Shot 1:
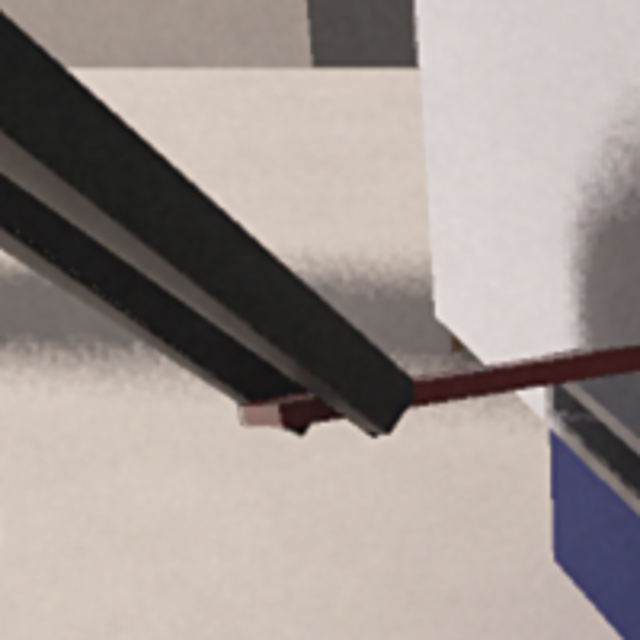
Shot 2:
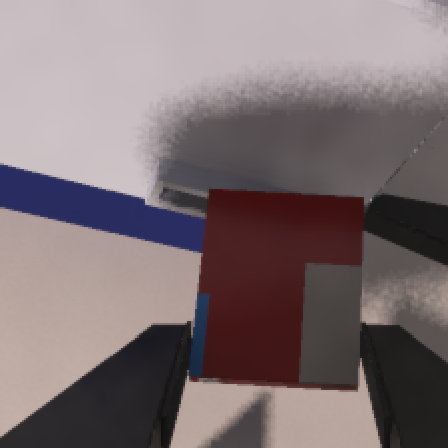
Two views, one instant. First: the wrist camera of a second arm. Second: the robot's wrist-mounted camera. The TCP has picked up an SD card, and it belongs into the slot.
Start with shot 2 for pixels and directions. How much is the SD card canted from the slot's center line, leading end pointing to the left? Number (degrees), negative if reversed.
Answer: -1
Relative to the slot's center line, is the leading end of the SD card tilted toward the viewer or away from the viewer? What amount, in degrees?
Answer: away, 1 deg
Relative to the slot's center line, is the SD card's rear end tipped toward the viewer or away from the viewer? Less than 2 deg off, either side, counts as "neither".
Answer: neither
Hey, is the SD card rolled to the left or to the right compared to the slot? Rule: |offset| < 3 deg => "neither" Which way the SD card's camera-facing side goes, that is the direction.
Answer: left
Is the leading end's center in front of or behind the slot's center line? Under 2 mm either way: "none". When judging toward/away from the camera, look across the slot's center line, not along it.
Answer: in front
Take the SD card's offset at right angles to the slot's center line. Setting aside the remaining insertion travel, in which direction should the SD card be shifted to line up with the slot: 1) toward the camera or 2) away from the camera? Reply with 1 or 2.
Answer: 2
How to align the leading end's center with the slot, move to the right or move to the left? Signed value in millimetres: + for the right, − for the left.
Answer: -7.5
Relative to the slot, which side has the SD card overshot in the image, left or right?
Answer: Right
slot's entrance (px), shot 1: [601, 442]
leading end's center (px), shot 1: [605, 359]
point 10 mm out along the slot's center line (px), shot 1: [502, 461]
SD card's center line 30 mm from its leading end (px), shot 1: [280, 412]
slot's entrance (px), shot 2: [238, 213]
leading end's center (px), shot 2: [286, 195]
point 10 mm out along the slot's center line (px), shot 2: [234, 267]
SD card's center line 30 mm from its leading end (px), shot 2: [273, 371]
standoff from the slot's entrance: 1.4 mm
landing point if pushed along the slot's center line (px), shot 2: [286, 188]
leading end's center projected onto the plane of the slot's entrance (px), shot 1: [619, 357]
